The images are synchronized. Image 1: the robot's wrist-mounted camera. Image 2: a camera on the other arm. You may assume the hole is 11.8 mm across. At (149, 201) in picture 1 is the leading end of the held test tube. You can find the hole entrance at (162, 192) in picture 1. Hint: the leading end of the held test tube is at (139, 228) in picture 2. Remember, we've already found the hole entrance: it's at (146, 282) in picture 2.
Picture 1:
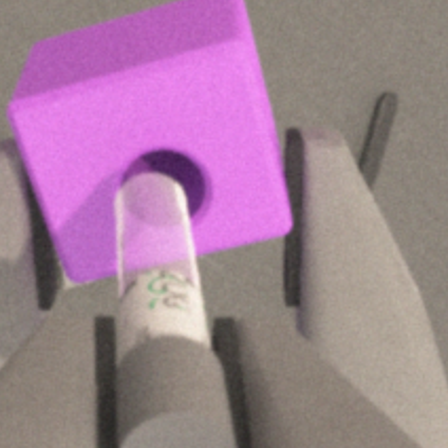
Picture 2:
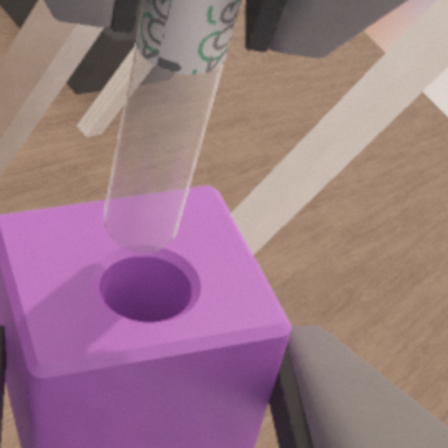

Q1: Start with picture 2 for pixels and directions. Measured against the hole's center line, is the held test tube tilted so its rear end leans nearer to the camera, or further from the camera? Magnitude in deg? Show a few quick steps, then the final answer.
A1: If it were straight, the held test tube would be seen about 48° from end-on
It's seen about 47° from end-on
Its rear end leans 48 - 47 = 1° nearer to the camera, so its tip points further from the camera
Answer: Nearer, 1 degree
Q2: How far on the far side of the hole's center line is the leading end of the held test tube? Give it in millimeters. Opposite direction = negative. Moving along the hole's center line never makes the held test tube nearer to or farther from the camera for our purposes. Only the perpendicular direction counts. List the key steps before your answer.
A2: Picture 2: tip at (139, 228), hole at (146, 282)
Picture 1: tip at (149, 201), hole at (162, 192)
Let g be the gap along the axis, d the offset away from picture 2's camera, and s the offset to the right in picture 2
s ≈ -1.7 mm
In picture 2 it looks 6.5 mm out along the axis: 0.7 g + 0.71 d + 0.01 s = 6.5
In picture 1 it looks 1.3 mm out along the axis: 0.42 g - 0.91 d + 0.03 s = 1.3
Solving: g = 7.4 mm, d = 1.9 mm
Answer: +1.9
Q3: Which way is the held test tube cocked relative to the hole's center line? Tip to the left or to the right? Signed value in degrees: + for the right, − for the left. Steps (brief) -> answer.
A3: Tip at (139, 228)
30 mm back along its center line: (189, 8)
If it were straight, that would be at (163, 1)
The difference has a component of 27.4 px to the right
At about 10.26 px/mm, that's 27.4 / 10.26 = 2.7 mm
Its rear end leans asin(2.7 / 30) = 5° that way, so its tip points to the left
Answer: -5
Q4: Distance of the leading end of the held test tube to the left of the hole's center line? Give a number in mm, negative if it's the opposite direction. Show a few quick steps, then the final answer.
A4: Tip at (139, 228), hole at (146, 282)
Gap along the axis ≈ 7.3 mm
Pushed straight in, it lands at (134, 270)
Its miss has a component of 13.1 px to the left
Scale that way ≈ 7.86 px/mm
Offset = 13.1 / 7.86 = 1.7 mm
Answer: +1.7
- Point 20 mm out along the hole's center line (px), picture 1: (158, 261)
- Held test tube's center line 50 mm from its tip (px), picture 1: (175, 444)
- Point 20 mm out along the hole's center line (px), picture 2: (161, 156)
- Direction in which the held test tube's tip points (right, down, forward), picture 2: [-0.10, 0.65, 0.75]
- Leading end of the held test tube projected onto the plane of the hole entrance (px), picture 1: (151, 178)
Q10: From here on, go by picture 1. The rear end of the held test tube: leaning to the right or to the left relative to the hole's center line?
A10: Right
